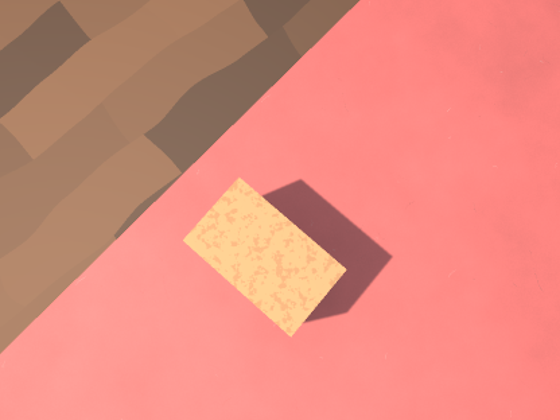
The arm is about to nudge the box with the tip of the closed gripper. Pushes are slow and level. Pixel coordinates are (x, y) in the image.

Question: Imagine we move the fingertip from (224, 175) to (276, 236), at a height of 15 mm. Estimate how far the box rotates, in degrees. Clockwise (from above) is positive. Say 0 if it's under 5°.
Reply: 30
